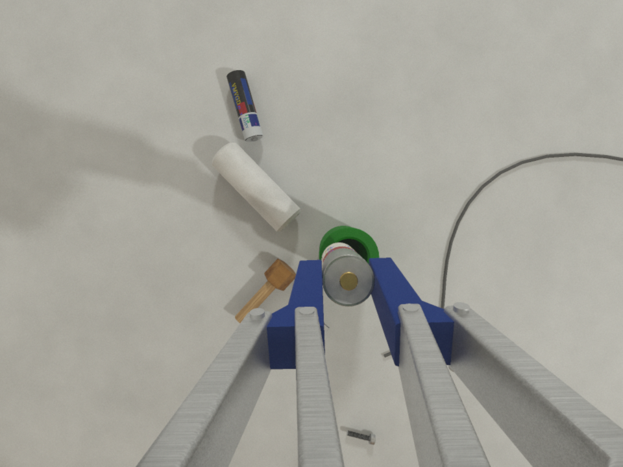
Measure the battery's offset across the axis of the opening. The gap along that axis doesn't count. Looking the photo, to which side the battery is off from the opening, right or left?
Left
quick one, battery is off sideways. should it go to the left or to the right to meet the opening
to the right
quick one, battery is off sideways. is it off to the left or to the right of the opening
to the left
